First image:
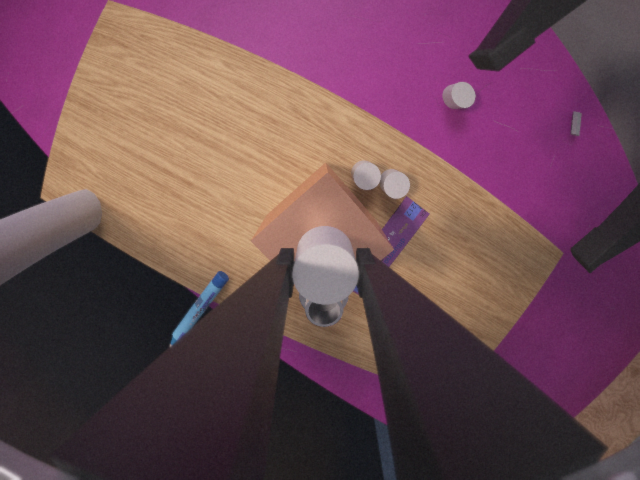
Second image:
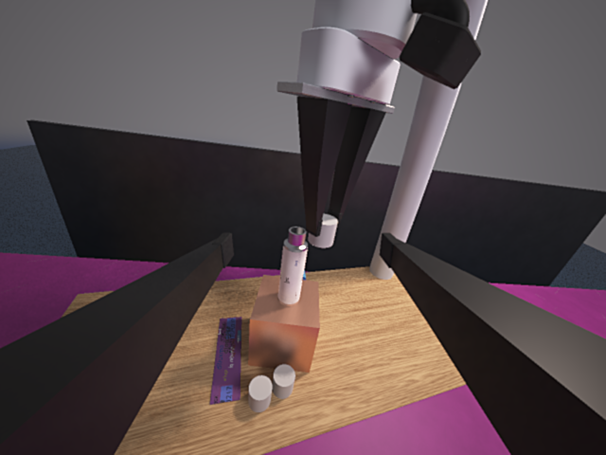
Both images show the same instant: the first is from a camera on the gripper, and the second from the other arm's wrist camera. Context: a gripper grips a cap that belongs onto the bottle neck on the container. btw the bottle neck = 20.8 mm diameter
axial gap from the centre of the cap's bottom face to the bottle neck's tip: 2.9 mm
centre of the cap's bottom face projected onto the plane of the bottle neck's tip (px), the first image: (324, 250)
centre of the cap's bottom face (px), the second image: (320, 241)

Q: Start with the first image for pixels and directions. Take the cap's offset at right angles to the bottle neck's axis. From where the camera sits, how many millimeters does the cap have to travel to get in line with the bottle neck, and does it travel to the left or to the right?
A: 1.1 mm, to the left
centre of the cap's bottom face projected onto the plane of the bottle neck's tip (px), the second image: (319, 243)
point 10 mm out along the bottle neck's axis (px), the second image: (298, 223)
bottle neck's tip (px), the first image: (324, 311)
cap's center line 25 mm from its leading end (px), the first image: (325, 273)
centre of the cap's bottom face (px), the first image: (324, 252)
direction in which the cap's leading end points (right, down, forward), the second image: [-0.13, 0.88, 0.45]
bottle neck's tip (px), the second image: (297, 230)

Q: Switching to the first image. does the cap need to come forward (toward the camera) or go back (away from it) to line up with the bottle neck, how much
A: back, 34.8 mm

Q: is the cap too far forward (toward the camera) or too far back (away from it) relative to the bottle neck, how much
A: too far forward, 34.8 mm
